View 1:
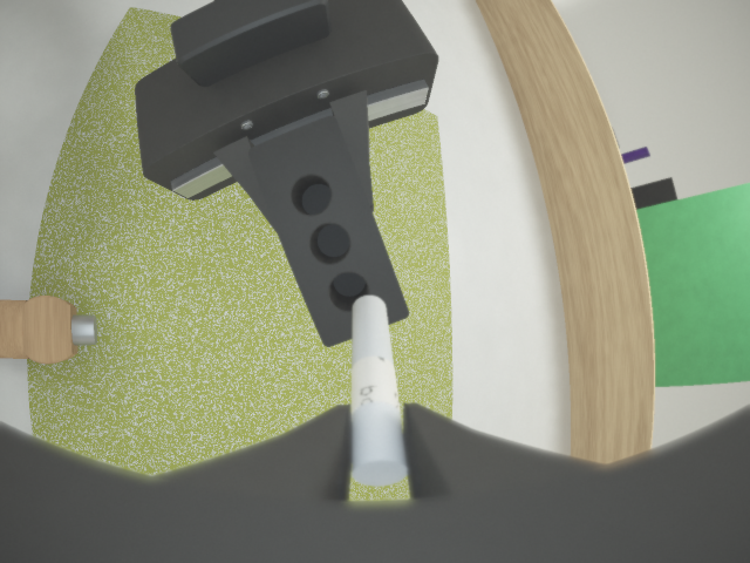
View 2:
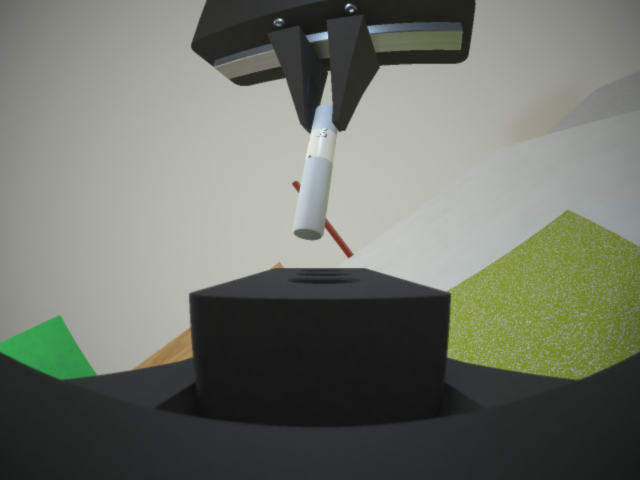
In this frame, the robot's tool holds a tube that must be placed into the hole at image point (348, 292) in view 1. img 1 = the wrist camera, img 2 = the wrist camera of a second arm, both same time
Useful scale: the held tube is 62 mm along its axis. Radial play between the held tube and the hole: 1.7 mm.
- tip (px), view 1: [368, 308]
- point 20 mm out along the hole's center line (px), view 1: [348, 304]
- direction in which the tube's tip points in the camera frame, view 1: [-0.05, -0.49, 0.87]
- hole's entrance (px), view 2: [322, 270]
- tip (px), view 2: [307, 234]
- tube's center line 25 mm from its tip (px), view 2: [316, 176]
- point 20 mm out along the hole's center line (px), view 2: [322, 211]
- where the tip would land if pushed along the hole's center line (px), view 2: [307, 269]
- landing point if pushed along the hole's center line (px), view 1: [367, 300]
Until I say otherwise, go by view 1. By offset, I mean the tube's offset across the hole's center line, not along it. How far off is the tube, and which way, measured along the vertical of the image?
3 mm toward the bottom
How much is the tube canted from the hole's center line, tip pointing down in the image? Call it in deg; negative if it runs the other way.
-20
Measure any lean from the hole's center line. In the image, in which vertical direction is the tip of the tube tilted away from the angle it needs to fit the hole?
Up
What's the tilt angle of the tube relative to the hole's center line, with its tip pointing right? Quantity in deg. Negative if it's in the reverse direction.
1
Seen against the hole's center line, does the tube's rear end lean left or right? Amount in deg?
left, 1°
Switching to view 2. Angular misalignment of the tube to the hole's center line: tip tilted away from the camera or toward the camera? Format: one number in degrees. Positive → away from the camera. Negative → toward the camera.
-18
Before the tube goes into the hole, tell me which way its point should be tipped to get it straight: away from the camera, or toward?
Away
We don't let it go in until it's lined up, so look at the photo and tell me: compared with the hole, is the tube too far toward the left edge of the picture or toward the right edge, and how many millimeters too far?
Toward the left edge, 5 mm
